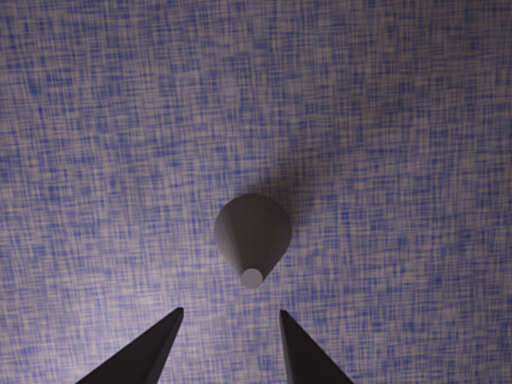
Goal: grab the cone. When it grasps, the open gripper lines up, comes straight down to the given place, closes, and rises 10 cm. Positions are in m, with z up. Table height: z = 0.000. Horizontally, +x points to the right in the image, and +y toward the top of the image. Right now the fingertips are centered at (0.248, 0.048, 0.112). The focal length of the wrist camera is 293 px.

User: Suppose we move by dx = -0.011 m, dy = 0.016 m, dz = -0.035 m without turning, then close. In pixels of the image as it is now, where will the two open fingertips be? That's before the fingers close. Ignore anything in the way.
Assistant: (178, 260) and (257, 262)

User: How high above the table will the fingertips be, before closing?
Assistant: 0.078 m

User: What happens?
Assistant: A finger hits the cone on the way in.
